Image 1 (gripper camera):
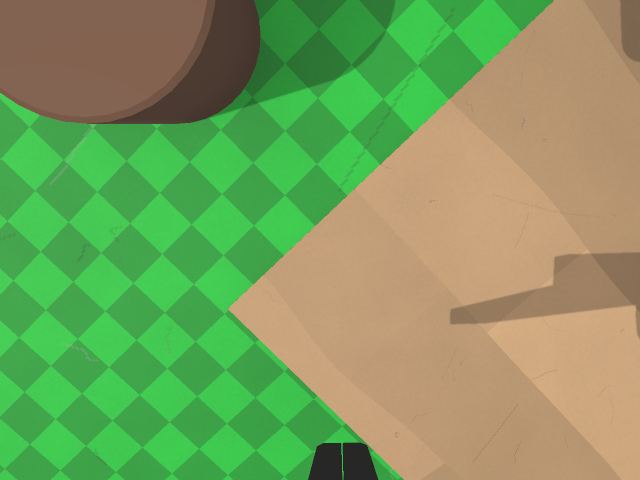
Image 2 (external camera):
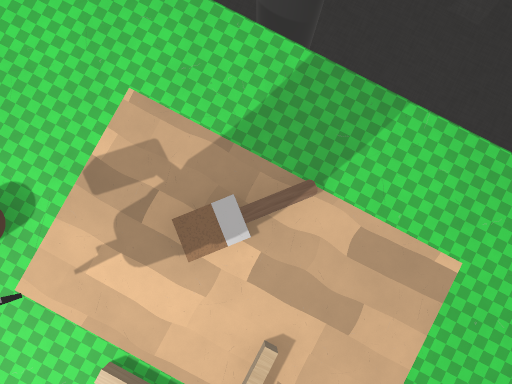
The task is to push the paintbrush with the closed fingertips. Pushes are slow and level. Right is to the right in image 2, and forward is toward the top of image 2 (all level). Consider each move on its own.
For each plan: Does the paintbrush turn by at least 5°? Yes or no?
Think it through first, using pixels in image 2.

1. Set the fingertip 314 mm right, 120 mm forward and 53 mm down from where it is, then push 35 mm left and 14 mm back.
Center of mass: (235, 218)
Path: (338, 176) to (305, 189)
The line of the push goes through the center of mass.
That leaves almost no lever to turn it.
Answer: No

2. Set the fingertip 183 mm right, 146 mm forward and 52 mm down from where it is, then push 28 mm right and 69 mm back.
Center of mass: (235, 218)
Path: (217, 152) to (242, 216)
Looking along the push, its line passes 8 mm left of the center of mass.
Pushing on the left turns it clockwise.
Answer: Yes

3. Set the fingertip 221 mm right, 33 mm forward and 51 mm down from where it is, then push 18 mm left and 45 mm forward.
Center of mass: (235, 218)
Path: (251, 257) to (234, 215)
The line of the push goes through the center of mass.
That leaves almost no lever to turn it.
Answer: No

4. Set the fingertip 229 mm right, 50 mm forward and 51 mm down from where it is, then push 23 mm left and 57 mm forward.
Center of mass: (235, 218)
Path: (259, 241) to (238, 187)
Looking along the push, its line passes 15 mm right of the center of mass.
Pushing on the right turns it counterclockwise.
Answer: Yes

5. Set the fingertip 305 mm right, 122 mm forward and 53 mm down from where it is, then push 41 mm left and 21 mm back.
Center of mass: (235, 218)
Path: (329, 175) to (291, 194)
Looking along the push, its line passes 4 mm left of the center of mass.
That leaves almost no lever to turn it.
Answer: No

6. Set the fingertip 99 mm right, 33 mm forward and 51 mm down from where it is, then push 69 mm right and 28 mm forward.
Center of mass: (235, 218)
Path: (137, 258) to (202, 231)
The line of the push goes through the center of mass.
That leaves almost no lever to turn it.
Answer: No
